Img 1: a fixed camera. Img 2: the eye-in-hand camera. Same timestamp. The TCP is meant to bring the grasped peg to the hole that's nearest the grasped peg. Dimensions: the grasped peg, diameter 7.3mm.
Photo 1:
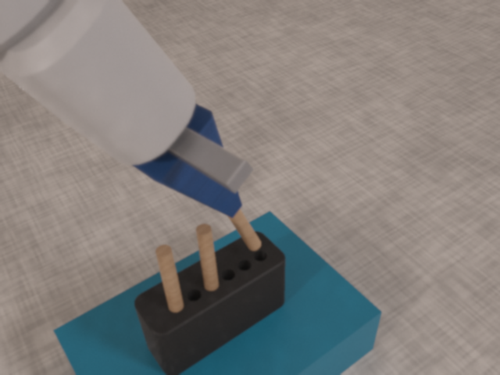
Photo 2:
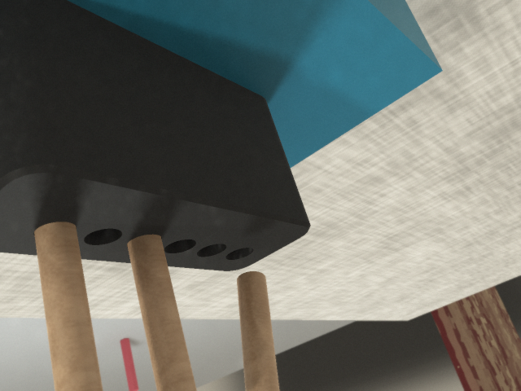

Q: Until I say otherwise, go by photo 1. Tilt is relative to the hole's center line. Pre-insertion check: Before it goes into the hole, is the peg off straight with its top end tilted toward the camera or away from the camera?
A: Its top end is tilted 9° toward the camera.
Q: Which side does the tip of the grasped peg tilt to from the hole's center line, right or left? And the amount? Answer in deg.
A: right, 17°
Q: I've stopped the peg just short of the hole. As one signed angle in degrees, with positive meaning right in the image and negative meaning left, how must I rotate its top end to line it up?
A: 17°
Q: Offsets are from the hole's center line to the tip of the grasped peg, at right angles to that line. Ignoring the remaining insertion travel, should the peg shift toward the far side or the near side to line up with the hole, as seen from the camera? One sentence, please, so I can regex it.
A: It should shift toward the near side.
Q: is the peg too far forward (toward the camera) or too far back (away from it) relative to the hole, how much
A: too far back, 1.1 mm
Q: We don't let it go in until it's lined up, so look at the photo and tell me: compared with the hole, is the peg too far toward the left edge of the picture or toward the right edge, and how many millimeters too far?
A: Toward the left edge, 2.8 mm
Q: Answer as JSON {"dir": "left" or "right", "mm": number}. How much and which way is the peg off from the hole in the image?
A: {"dir": "left", "mm": 2.8}
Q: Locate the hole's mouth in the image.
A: x=260, y=256
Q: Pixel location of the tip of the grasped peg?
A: x=254, y=244
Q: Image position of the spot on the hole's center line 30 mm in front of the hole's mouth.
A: x=258, y=217
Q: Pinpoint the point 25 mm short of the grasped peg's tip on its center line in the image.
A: x=238, y=219
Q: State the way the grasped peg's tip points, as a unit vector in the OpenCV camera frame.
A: [0.32, 0.58, 0.75]
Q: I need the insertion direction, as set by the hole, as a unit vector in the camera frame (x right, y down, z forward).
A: [0.03, 0.74, 0.67]
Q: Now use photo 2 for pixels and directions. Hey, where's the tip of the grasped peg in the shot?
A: x=251, y=279
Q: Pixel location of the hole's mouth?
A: x=239, y=253
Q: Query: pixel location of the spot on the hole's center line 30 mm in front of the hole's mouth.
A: x=273, y=369
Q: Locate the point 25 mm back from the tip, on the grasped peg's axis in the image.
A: x=261, y=376
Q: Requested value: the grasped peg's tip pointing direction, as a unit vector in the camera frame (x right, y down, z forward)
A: [-0.10, -0.75, 0.66]
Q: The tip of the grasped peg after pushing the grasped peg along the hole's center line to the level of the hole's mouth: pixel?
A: x=242, y=249
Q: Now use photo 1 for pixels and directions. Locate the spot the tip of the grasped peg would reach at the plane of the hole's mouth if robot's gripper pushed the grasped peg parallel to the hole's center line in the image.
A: x=255, y=254
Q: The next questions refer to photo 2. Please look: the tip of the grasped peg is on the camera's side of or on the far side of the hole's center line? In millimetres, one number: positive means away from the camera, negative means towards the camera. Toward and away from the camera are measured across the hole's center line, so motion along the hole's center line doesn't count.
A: -2.8
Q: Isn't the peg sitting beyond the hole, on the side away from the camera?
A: No
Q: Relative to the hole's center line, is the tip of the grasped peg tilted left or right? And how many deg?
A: right, 9°
